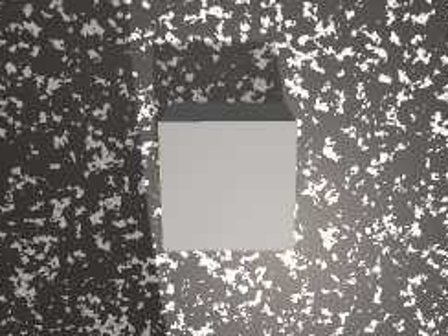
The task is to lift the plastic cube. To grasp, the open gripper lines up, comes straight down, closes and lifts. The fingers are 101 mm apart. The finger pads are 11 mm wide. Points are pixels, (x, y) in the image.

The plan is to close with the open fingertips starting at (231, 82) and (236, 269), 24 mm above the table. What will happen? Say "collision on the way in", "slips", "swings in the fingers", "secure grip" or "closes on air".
secure grip
